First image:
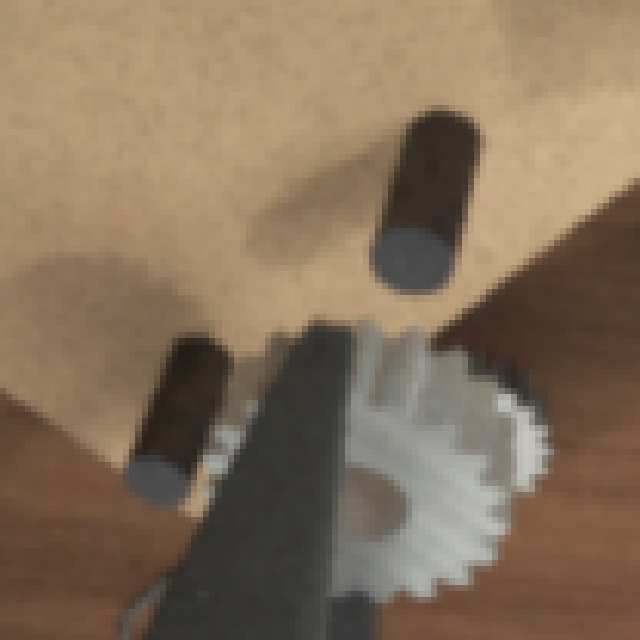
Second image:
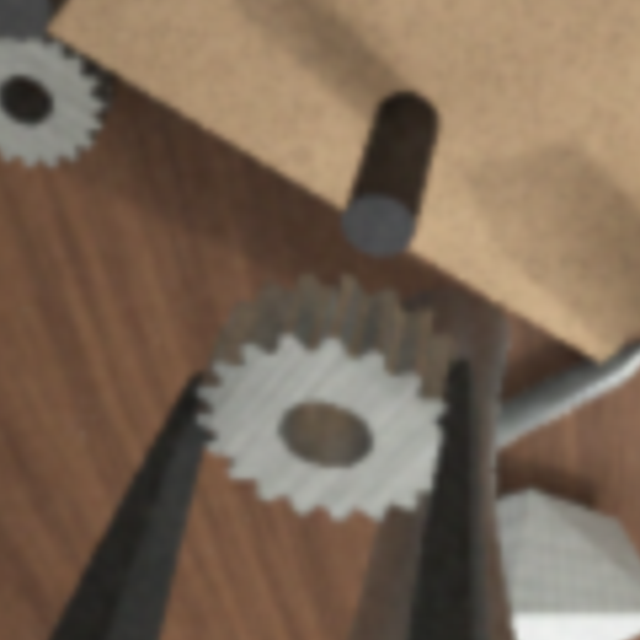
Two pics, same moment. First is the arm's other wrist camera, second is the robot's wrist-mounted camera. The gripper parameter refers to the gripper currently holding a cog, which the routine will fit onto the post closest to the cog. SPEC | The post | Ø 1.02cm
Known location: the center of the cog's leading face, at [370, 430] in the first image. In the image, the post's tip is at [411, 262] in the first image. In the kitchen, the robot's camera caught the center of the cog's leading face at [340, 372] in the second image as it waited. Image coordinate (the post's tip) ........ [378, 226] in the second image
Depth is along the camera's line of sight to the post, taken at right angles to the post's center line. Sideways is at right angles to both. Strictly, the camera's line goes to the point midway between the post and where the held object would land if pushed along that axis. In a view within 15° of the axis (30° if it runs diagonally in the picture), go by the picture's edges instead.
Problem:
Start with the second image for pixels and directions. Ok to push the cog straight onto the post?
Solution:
Yes. It's lined up and straight, so guide it straight on.
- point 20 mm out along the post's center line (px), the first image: [382, 380]
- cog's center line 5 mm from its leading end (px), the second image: [333, 403]
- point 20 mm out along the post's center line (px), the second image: [353, 329]
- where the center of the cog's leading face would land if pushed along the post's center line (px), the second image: [377, 226]
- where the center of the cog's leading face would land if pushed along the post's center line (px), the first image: [411, 264]
